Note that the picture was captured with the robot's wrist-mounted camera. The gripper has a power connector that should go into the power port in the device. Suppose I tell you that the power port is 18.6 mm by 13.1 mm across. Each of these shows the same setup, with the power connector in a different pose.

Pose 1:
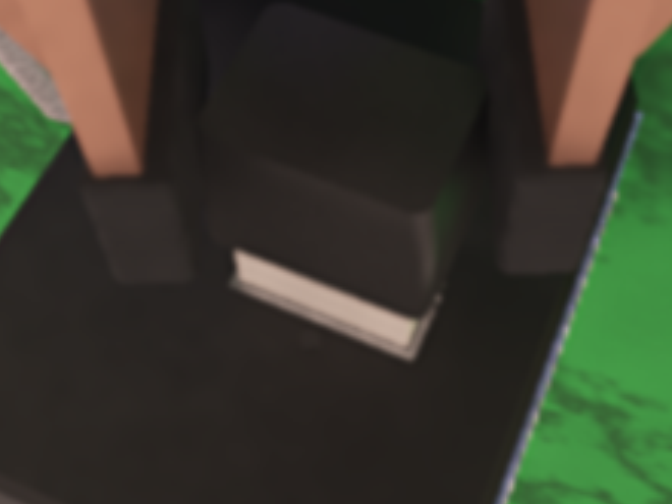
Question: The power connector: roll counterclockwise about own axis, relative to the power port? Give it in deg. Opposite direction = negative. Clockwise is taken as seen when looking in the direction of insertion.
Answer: 0.0
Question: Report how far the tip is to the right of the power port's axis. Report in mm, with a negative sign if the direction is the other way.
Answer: -0.1
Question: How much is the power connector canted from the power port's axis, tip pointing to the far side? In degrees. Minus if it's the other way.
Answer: 0.0

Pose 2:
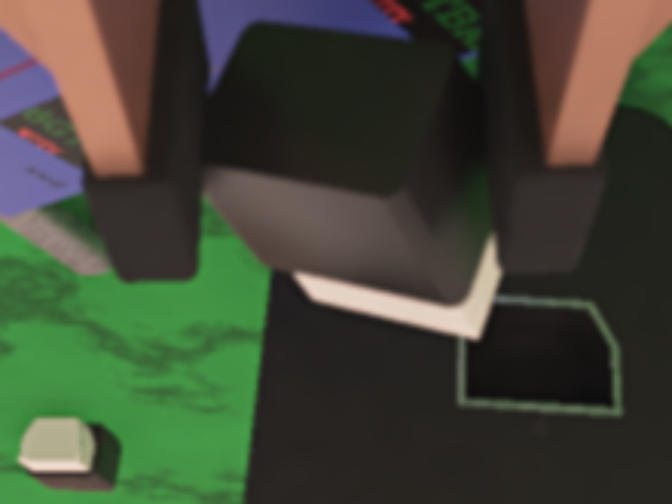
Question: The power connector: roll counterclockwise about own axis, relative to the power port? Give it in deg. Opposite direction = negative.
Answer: -17.3
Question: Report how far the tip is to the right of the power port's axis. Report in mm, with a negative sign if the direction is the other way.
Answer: -15.6

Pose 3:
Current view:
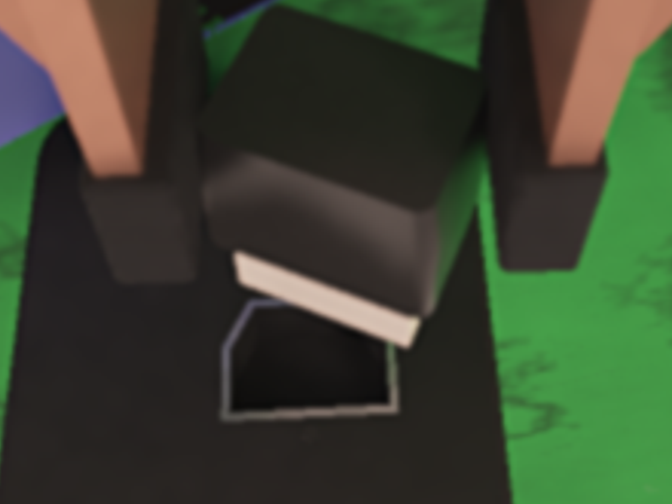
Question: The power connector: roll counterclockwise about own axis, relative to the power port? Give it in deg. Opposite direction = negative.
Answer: -25.3
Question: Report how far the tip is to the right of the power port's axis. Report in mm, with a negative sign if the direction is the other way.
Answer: 4.8
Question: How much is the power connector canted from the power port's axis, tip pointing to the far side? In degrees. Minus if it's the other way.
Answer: 0.0

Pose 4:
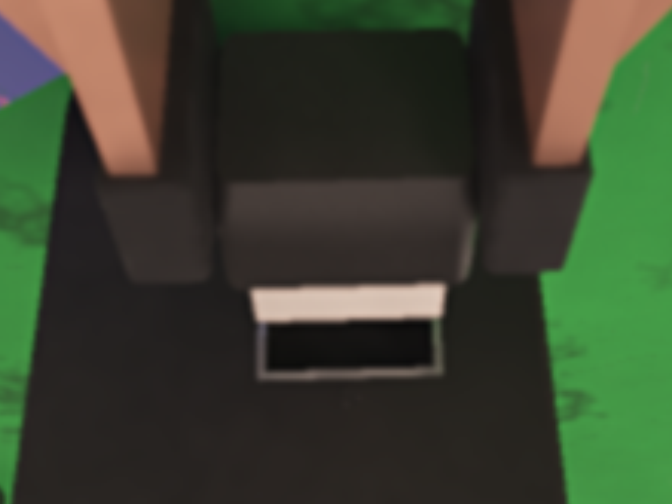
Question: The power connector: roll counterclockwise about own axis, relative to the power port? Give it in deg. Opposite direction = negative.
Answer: 0.0
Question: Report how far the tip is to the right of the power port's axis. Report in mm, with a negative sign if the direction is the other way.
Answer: 0.0
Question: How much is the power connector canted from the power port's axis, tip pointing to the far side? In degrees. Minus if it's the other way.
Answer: 0.0

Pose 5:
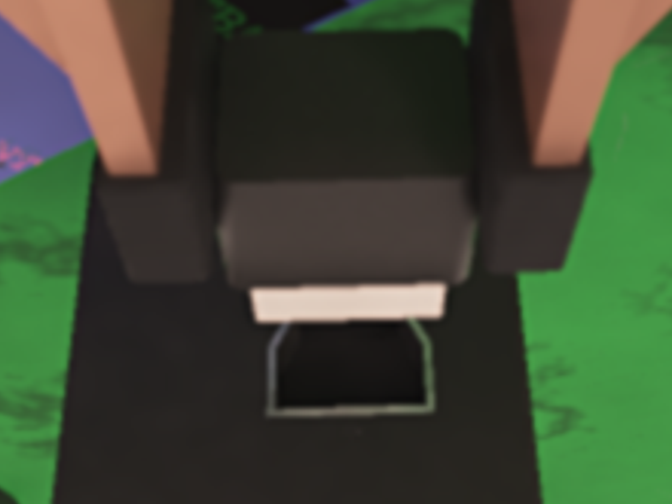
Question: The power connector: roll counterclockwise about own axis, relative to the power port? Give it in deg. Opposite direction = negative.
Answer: 0.0
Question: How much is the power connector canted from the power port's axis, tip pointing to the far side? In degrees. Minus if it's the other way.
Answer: 0.0

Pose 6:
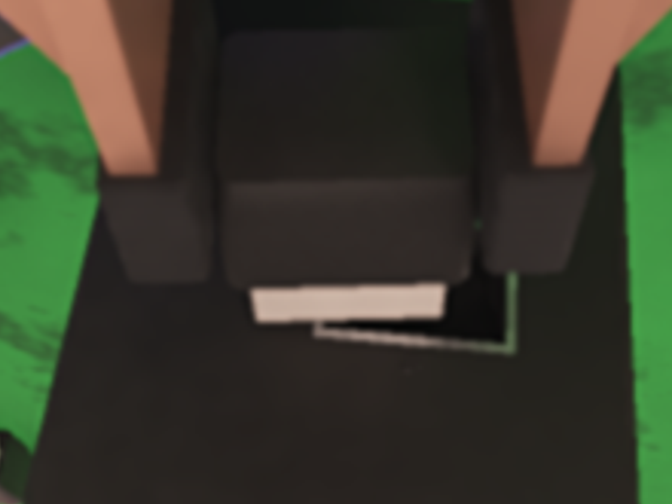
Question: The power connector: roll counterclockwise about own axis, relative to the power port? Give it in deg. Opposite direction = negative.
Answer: 6.7
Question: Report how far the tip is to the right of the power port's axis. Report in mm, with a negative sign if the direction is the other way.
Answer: -7.3
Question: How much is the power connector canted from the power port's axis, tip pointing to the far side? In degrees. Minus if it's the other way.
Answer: 0.9

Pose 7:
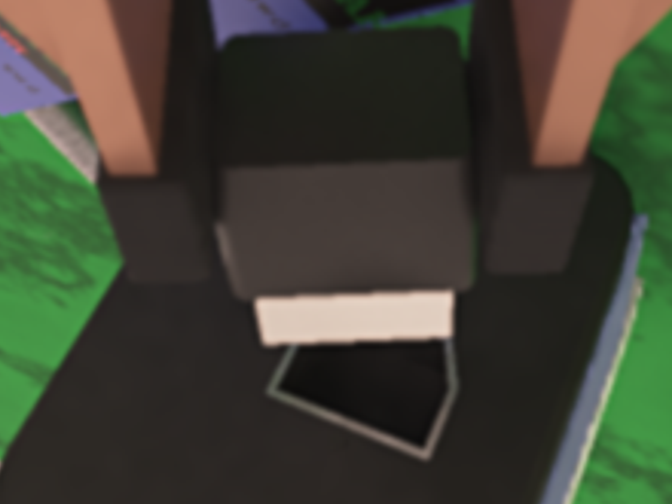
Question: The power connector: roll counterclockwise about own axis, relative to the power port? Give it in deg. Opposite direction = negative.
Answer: 25.8
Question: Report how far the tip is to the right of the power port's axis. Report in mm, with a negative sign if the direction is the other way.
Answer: 0.0
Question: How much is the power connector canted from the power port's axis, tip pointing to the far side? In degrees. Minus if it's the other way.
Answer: -4.6

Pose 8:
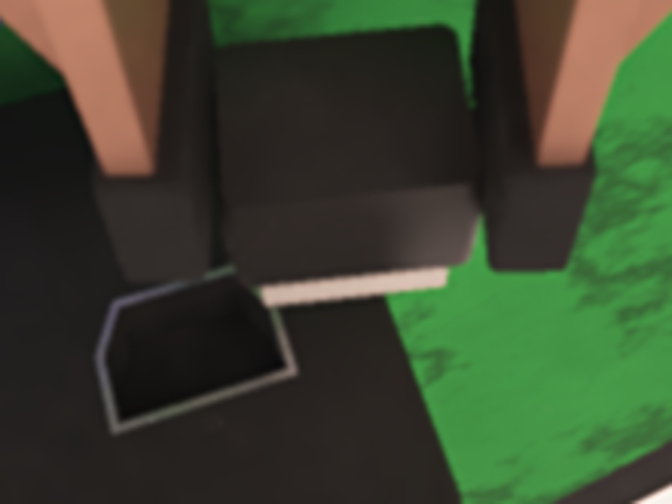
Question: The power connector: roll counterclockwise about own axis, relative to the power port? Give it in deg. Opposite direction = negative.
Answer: -12.5
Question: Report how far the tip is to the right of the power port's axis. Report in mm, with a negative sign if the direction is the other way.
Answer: 18.2
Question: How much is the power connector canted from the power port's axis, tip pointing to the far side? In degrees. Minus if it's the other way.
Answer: 6.9
